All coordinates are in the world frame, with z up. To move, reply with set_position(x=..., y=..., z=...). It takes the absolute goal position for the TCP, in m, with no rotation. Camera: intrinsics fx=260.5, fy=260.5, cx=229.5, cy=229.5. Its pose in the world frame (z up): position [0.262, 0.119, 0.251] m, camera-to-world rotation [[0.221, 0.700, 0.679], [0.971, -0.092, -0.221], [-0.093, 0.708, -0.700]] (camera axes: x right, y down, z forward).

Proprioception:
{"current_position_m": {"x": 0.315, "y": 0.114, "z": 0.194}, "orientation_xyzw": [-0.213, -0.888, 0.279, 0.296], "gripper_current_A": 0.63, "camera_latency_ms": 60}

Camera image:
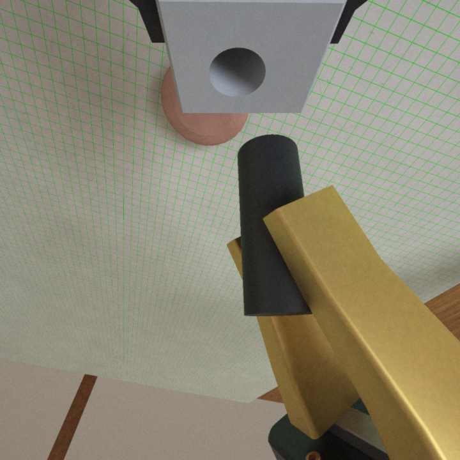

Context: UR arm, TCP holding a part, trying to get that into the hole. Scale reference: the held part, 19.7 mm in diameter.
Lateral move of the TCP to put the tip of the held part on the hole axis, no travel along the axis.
set_position(x=0.311, y=0.106, z=0.196)
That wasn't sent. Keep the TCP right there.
set_position(x=0.315, y=0.114, z=0.194)
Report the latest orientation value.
[-0.213, -0.888, 0.279, 0.296]
